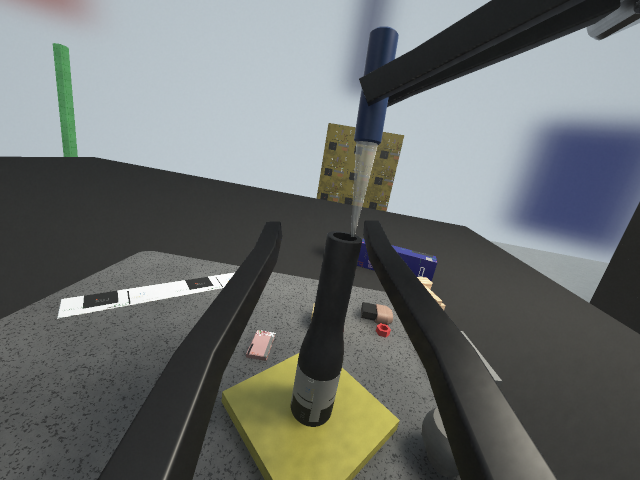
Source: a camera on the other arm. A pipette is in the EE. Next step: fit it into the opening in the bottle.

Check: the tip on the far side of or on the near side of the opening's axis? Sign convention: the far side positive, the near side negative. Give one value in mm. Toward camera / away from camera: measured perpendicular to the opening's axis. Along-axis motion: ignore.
2.0
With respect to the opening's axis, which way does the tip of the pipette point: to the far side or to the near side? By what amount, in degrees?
5.3° to the near side
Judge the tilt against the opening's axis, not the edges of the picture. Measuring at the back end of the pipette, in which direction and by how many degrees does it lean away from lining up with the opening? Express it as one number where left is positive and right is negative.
+2.5°
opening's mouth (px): [344, 236]
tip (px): [352, 236]
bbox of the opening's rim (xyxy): [332, 232, 356, 240]
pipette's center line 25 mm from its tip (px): [359, 191]
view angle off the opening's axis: 73.5°
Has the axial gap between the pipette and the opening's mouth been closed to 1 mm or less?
yes
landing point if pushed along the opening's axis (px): [352, 237]
